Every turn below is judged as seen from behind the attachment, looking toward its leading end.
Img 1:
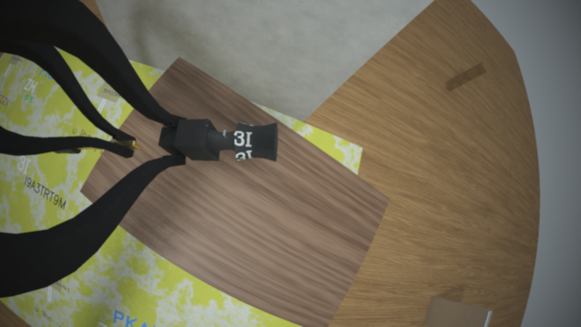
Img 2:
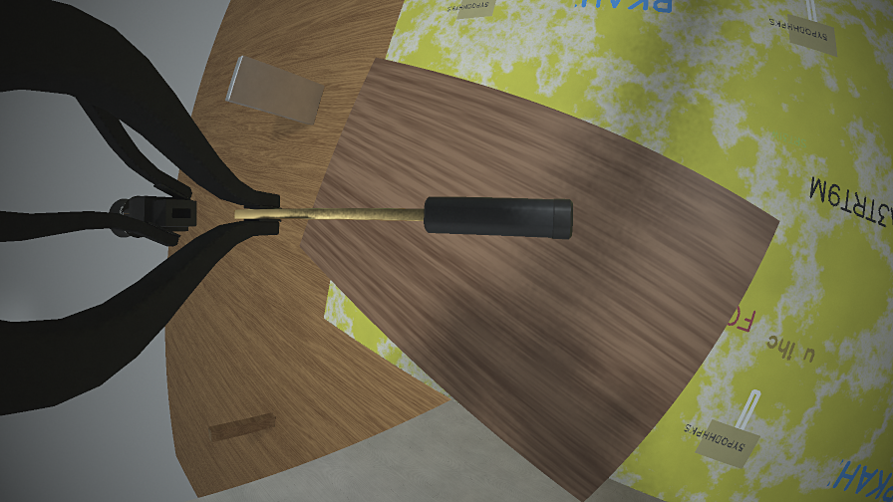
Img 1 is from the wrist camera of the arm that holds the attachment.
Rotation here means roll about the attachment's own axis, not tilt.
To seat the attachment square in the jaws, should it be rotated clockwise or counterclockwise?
counterclockwise
